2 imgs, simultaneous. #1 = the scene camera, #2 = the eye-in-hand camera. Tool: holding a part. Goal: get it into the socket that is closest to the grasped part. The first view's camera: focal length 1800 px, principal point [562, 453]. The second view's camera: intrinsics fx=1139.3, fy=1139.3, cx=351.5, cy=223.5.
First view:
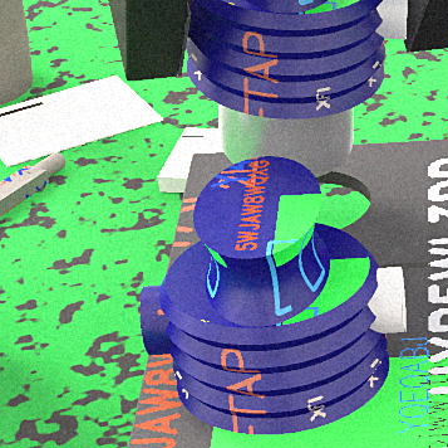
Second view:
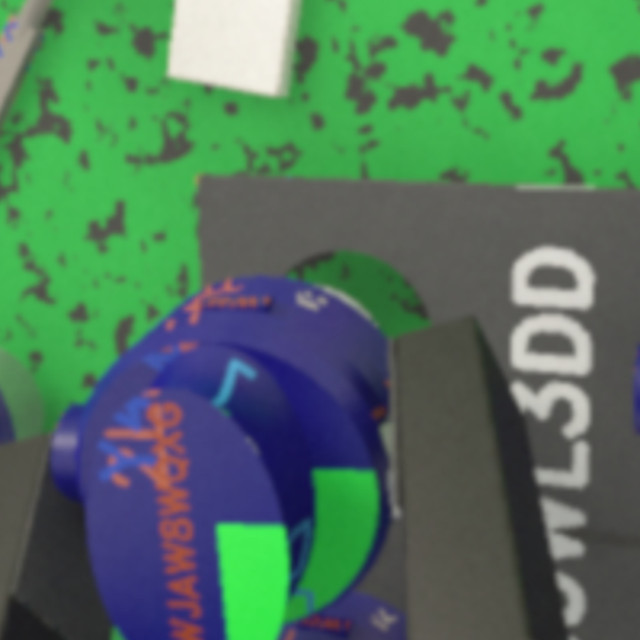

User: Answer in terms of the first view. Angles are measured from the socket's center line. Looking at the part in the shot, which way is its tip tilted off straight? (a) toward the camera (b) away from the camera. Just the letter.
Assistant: b
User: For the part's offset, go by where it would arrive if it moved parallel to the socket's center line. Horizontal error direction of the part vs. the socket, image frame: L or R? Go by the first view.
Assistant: L
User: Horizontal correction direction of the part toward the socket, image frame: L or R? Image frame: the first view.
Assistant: R
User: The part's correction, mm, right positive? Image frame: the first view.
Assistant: 2 mm
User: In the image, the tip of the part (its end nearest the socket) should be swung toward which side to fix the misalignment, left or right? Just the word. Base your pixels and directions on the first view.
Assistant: right
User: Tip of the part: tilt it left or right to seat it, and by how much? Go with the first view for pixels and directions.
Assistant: Right by 7°
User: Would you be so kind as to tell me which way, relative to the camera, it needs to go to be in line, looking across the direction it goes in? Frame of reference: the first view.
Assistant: Away from the camera
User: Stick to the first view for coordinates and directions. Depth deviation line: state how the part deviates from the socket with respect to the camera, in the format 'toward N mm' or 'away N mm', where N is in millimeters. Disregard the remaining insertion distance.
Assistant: toward 1 mm
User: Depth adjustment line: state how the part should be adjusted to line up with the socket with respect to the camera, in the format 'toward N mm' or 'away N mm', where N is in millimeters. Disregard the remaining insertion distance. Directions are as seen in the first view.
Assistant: away 1 mm
